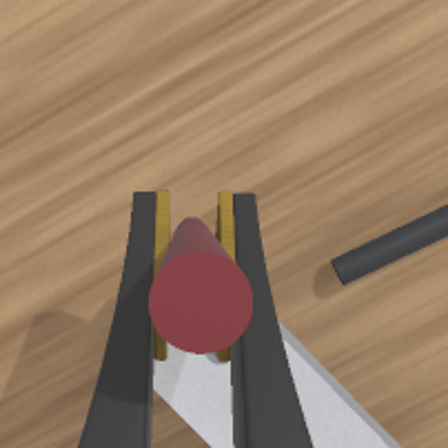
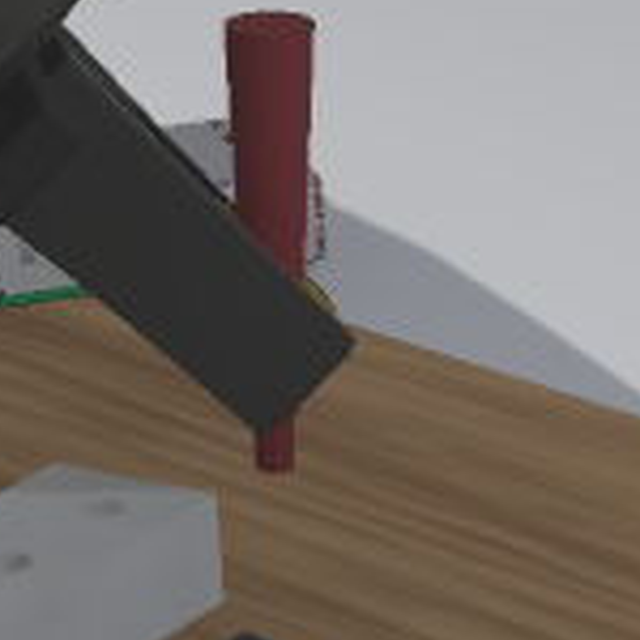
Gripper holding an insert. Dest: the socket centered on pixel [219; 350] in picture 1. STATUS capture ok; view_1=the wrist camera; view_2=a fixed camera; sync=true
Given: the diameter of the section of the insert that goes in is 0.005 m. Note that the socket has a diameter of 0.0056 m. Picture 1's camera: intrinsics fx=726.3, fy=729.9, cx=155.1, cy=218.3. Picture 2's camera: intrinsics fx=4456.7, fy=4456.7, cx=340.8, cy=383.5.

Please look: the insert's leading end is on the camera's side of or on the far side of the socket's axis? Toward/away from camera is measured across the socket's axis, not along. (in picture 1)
Camera's side
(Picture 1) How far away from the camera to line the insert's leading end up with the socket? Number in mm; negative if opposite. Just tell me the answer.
+23.1
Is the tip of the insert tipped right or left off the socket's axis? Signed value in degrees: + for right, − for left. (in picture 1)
0
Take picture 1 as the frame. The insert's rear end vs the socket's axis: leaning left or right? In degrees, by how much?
0°
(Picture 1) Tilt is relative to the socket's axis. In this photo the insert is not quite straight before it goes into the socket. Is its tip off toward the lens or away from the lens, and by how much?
Away from the lens, 3°
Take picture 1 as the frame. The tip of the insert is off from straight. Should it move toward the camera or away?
toward
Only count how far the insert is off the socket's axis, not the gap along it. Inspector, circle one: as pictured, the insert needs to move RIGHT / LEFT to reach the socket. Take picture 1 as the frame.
Right
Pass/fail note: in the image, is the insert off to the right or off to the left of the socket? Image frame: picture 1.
Off to the left
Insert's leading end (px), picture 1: (191, 230)
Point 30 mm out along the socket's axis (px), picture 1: (230, 422)
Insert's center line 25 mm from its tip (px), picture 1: (194, 253)
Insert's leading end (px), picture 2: (275, 466)
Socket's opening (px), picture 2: (100, 508)
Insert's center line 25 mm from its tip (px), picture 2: (272, 272)
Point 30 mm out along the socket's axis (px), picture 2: (81, 273)
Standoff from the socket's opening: 0.3 mm
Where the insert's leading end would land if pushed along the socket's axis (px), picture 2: (275, 468)
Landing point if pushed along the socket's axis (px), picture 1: (191, 230)
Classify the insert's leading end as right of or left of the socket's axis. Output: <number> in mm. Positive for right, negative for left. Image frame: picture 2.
+21.5
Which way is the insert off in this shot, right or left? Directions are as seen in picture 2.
It's off to the right.
